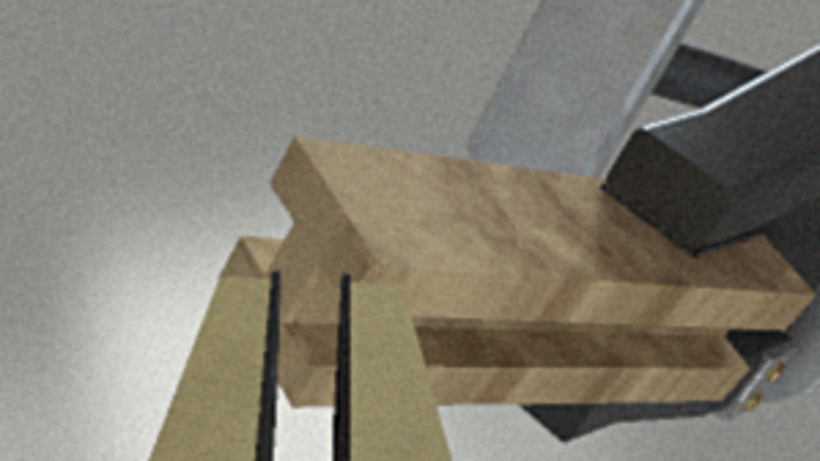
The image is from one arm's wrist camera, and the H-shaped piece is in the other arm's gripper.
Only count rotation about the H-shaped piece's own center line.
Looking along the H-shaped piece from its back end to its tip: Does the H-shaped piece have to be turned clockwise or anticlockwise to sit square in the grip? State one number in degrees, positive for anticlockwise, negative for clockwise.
-6
